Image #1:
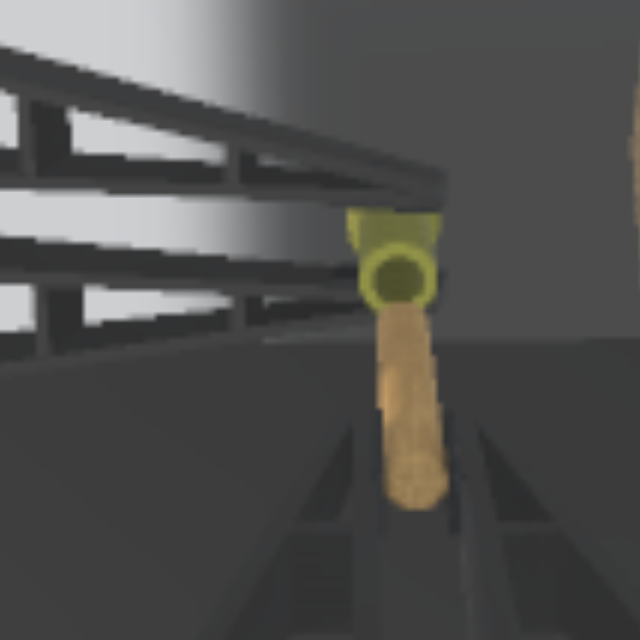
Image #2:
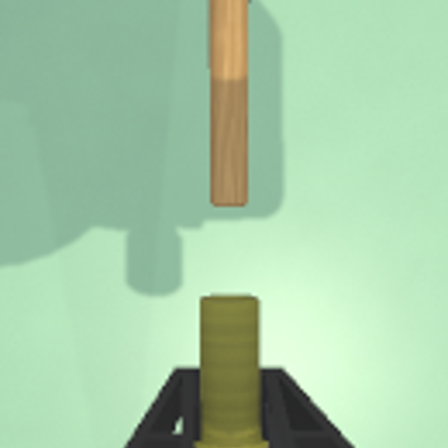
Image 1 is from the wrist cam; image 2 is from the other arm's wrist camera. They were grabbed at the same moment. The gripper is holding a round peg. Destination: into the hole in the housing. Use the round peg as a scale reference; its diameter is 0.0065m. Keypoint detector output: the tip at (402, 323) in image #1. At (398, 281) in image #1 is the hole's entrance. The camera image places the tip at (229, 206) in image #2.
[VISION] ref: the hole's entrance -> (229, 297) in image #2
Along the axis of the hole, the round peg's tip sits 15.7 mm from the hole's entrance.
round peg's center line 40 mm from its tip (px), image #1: (414, 460)
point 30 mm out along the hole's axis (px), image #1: (405, 365)
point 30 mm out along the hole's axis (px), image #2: (228, 121)
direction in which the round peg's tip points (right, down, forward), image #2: [0.01, 0.98, 0.19]
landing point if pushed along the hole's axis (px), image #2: (229, 297)
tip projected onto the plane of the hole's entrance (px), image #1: (398, 281)
